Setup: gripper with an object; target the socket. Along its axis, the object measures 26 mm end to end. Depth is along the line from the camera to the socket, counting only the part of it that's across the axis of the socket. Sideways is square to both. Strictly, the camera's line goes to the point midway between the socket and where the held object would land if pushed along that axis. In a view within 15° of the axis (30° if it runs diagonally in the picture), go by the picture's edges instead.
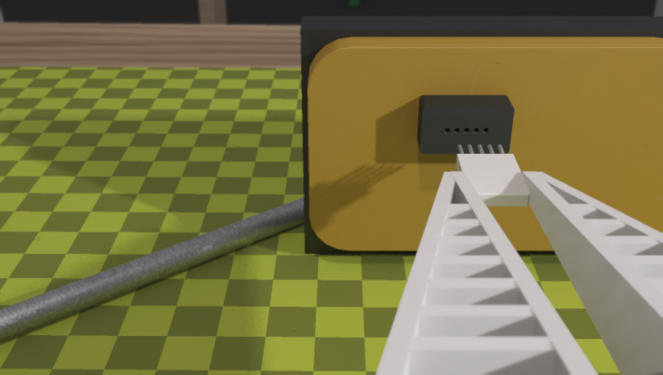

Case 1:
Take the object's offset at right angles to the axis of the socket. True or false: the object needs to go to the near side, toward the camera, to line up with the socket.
True
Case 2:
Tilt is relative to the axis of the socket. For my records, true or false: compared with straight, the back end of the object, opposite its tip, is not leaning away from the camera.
False
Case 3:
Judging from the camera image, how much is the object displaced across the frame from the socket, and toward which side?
1.6 mm toward the right
